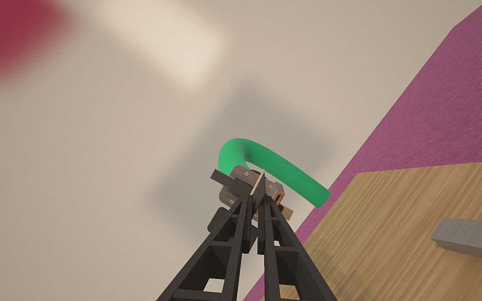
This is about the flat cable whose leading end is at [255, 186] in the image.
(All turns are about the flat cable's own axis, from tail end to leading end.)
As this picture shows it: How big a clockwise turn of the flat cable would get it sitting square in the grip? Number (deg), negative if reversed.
-24
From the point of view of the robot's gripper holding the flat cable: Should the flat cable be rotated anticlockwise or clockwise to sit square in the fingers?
Anticlockwise
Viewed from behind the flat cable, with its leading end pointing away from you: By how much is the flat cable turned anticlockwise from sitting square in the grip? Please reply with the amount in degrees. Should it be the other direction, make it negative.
-24
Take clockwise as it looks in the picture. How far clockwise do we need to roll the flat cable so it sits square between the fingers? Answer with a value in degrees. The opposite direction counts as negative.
-24
